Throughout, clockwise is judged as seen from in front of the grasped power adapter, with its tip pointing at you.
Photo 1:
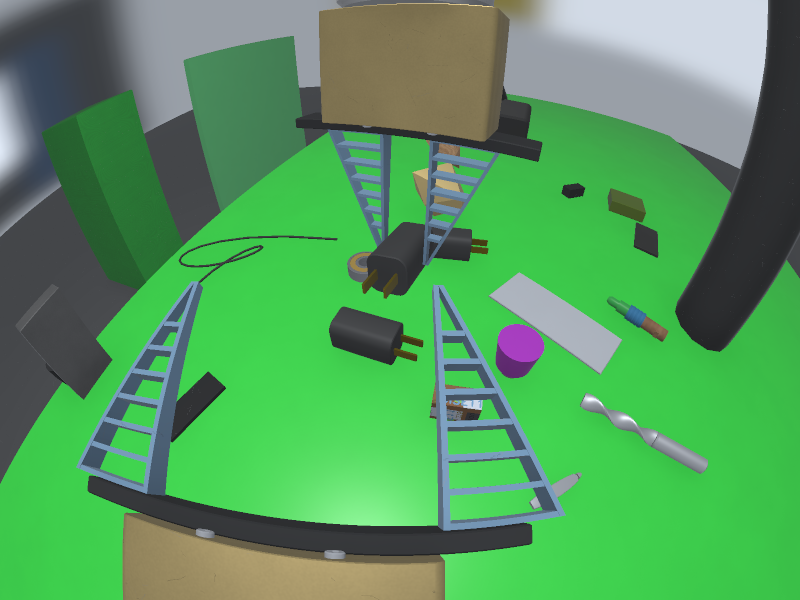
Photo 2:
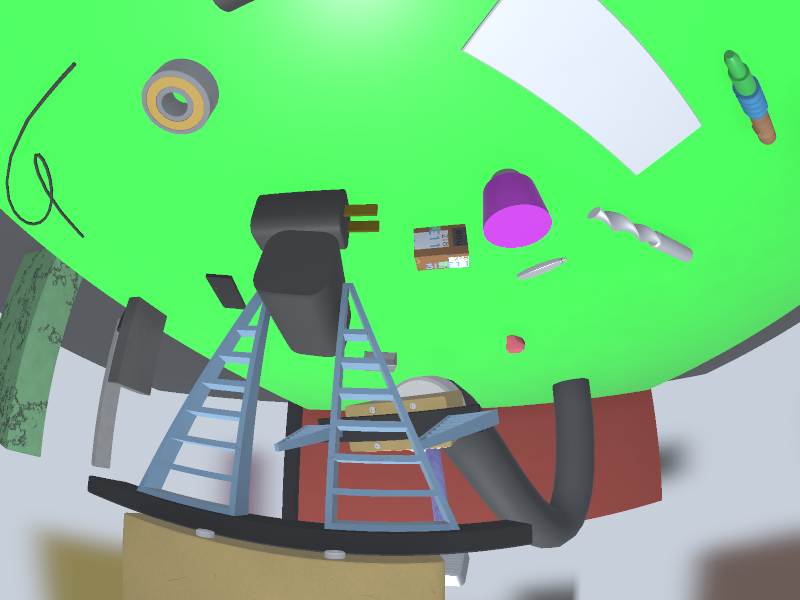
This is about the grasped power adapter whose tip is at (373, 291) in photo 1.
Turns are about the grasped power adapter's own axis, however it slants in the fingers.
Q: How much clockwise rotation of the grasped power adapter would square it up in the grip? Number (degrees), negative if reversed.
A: 5
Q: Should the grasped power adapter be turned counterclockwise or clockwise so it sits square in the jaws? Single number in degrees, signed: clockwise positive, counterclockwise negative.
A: 5
